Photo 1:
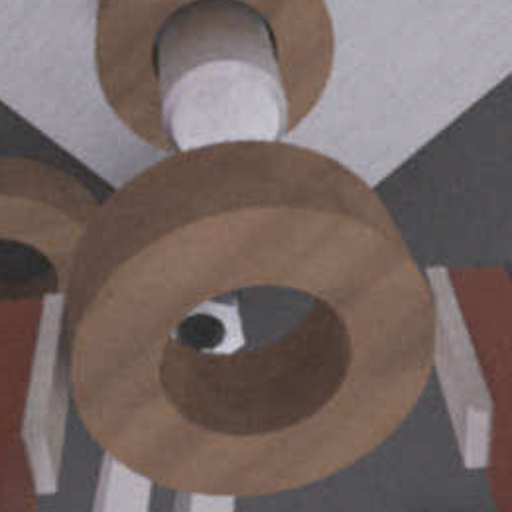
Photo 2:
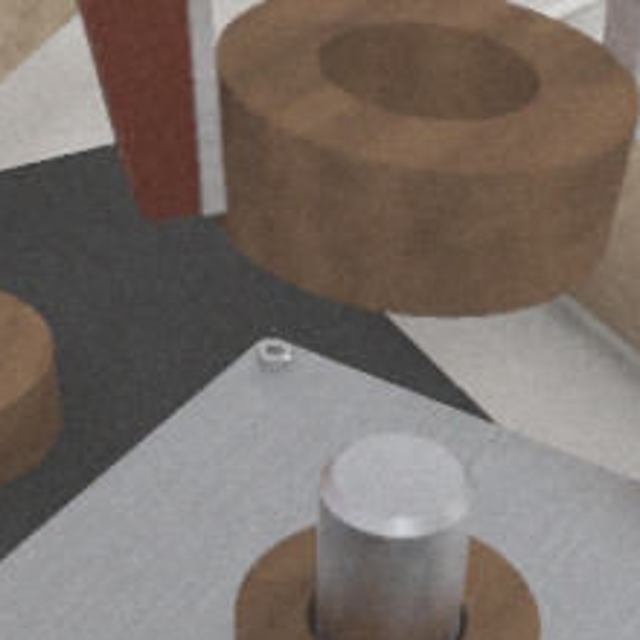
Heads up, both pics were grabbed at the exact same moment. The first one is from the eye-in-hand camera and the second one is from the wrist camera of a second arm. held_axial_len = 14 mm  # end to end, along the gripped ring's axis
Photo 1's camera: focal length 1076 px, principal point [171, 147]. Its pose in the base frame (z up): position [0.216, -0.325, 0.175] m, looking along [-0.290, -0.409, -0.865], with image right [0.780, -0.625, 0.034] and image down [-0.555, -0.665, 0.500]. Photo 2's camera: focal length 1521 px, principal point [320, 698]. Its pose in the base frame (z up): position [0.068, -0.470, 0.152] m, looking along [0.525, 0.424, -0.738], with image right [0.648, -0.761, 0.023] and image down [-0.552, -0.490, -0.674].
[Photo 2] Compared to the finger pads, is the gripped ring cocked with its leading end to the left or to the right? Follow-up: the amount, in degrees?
7° left

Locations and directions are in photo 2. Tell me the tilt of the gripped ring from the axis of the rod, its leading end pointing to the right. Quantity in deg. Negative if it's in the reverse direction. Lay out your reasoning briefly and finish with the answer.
Leading end at [409, 209]
10 mm back along its center line: [423, 110]
If it were straight, that would be at [416, 111]
The difference has a component of 7.3 px to the right
At about 10.85 px/mm, that's 7.3 / 10.85 = 0.7 mm
Its rear end leans asin(0.7 / 10) = 4° that way, so its leading end points to the left
Answer: -4

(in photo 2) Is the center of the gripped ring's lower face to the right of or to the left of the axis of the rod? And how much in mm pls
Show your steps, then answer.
Leading end at [409, 209], rod at [398, 475]
Gap along the axis ≈ 34.9 mm
Pushed straight on, it lands at [388, 488]
Its miss has a component of 8.2 px to the left
Scale that way ≈ 8.74 px/mm
Offset = 8.2 / 8.74 = 0.9 mm
Answer: 0.9 mm left

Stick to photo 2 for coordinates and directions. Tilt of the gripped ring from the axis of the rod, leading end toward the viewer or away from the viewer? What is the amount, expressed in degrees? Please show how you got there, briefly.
If it were straight, the gripped ring would be seen about 60° from end-on
It's seen about 62° from end-on
Its rear end leans 62 - 60 = 2° away from the viewer, so its leading end points toward the viewer
Answer: 2° toward

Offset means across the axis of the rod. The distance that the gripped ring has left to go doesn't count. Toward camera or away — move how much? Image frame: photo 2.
2.6 mm away from the camera.

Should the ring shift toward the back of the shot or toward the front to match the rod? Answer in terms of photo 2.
Toward the back
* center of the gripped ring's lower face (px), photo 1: [235, 284]
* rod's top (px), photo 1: [225, 122]
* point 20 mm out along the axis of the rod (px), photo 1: [238, 198]
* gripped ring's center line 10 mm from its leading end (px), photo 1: [250, 340]
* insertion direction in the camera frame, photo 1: [-0.03, -0.50, 0.87]
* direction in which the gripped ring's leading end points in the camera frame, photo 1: [-0.11, -0.49, 0.87]
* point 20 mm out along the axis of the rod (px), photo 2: [409, 326]
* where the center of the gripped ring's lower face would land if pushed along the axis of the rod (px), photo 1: [214, 136]

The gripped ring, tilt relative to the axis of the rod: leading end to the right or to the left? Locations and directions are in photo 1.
left

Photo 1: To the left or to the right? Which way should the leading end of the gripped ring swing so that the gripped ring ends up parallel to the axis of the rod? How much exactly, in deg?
4° right
